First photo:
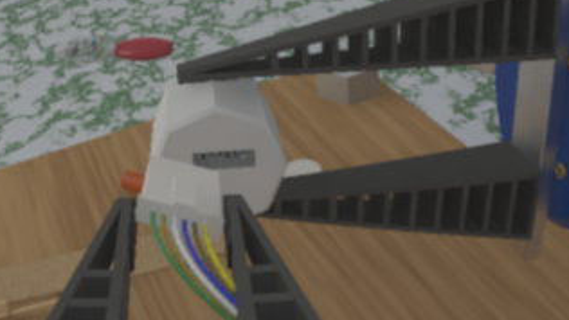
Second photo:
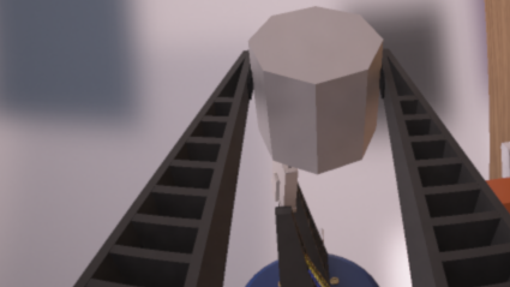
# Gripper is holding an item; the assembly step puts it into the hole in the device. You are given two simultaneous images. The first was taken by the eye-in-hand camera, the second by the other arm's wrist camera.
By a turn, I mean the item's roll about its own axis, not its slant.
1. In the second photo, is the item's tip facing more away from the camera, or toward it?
toward
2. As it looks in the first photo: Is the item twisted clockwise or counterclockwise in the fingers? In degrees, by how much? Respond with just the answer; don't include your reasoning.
clockwise, 17°
